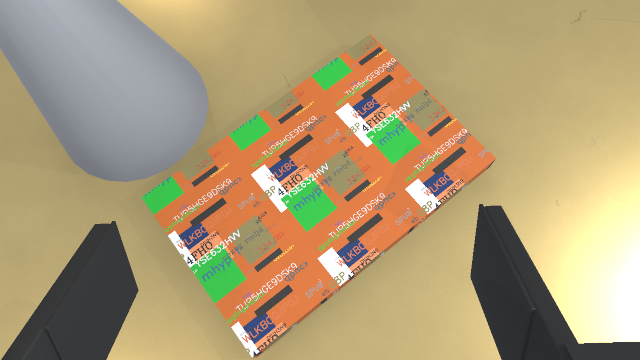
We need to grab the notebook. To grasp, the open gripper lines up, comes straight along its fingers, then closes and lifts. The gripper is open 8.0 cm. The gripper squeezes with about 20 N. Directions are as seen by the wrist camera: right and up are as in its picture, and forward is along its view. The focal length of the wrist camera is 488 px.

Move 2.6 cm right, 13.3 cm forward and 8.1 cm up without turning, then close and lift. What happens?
It slips out of the fingers as they lift.

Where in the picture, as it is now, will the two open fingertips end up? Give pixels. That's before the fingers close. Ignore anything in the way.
[283, 55] and [443, 46]
